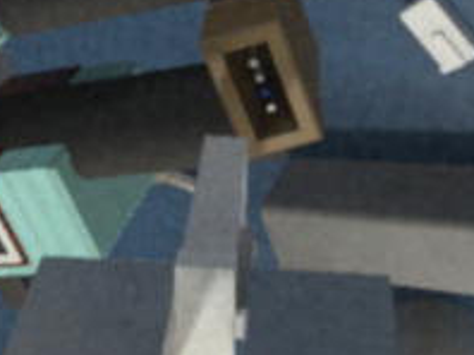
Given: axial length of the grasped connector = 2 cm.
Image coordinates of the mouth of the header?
(261, 92)
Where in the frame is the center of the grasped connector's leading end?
(226, 178)
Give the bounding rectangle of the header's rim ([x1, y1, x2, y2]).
[221, 40, 301, 142]
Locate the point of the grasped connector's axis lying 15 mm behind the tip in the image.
(211, 280)
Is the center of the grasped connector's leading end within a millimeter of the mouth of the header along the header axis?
No
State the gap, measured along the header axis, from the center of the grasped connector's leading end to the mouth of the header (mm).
4.9
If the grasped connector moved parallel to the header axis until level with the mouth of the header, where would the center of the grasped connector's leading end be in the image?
(229, 152)
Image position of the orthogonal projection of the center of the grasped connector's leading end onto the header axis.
(259, 116)
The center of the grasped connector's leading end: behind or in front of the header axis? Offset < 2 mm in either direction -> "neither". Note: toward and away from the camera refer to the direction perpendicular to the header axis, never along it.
Behind
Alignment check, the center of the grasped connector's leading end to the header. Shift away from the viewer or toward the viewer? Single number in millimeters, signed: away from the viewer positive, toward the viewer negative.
-8.2
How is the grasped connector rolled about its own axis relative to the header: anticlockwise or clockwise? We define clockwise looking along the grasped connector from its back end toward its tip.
Clockwise
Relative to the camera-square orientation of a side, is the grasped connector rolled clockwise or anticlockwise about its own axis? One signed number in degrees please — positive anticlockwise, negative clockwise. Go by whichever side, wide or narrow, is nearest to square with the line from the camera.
6.1
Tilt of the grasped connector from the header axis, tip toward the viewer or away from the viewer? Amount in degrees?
1.3° toward
